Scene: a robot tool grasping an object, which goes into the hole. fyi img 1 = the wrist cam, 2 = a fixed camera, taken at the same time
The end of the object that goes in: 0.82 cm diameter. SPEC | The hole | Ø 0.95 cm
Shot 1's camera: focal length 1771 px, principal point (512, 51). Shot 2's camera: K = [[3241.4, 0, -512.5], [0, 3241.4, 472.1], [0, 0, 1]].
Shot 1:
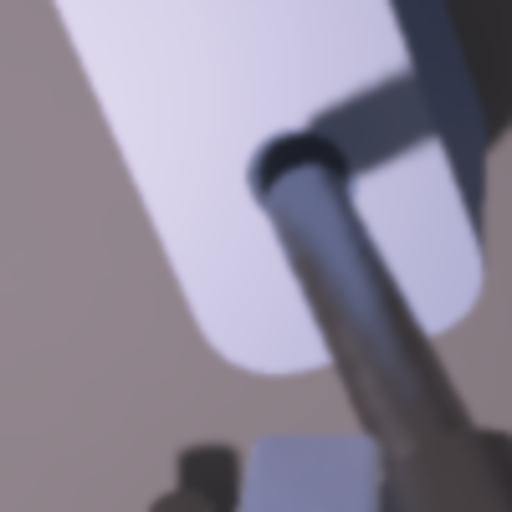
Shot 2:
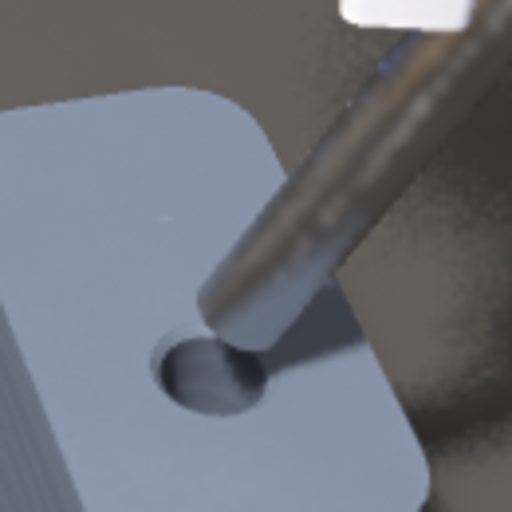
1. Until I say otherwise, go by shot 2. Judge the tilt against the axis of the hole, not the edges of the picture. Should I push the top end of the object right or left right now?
Left

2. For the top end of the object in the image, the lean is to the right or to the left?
right

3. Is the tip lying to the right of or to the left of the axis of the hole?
Right

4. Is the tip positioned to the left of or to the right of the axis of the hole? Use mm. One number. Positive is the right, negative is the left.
1
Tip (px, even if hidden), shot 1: (305, 200)
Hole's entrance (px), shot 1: (302, 178)
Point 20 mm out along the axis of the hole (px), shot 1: (278, 277)
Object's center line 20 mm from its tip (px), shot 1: (359, 308)
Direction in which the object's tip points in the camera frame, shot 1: [-0.34, -0.40, 0.85]
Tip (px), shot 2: (235, 316)
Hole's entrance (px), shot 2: (214, 368)
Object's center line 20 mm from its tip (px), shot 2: (351, 177)
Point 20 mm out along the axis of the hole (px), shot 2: (248, 210)
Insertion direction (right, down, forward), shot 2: [0.03, 0.65, 0.76]
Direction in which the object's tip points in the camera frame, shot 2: [-0.30, 0.55, 0.78]
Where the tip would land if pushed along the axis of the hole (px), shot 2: (225, 363)
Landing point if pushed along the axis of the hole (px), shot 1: (311, 172)
